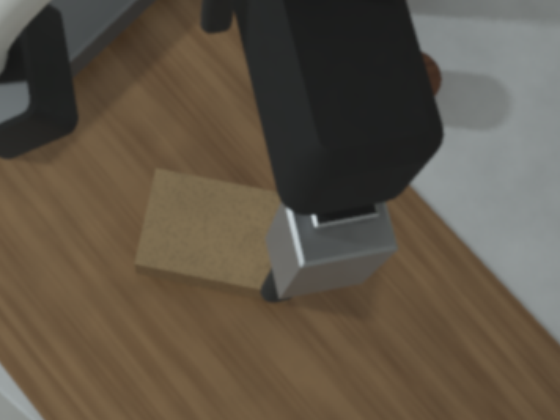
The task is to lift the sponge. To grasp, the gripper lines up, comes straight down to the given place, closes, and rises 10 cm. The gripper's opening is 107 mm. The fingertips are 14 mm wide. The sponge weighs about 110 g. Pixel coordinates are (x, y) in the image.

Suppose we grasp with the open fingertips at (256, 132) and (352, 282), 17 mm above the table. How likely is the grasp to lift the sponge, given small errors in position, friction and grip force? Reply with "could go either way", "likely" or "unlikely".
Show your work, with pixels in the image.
Way in: clear.
The fingers overlap it by 9 mm from their tips.
They meet a corner or a slope.
That's too steep for friction to hold.
Answer: unlikely
